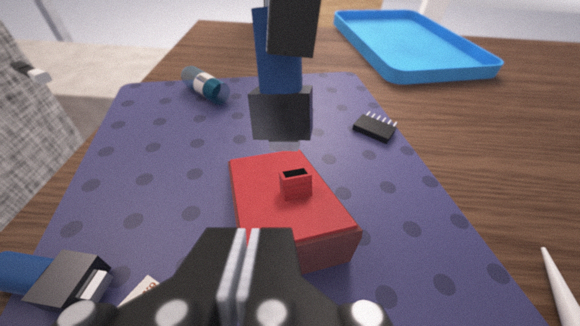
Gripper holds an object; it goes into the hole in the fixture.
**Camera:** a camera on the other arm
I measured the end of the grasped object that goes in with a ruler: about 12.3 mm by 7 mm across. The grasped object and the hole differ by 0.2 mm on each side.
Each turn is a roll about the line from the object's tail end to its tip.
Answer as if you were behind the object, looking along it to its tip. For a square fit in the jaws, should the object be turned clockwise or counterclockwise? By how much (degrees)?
counterclockwise, 17.1°
